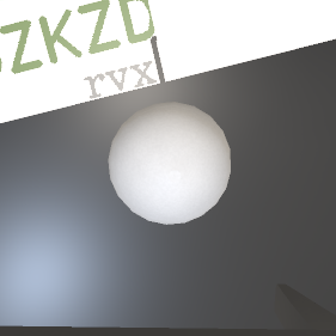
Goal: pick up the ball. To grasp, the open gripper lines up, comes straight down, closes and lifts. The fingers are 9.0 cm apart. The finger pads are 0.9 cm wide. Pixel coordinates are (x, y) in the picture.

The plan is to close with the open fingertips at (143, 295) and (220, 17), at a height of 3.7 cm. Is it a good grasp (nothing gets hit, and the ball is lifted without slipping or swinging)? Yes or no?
No
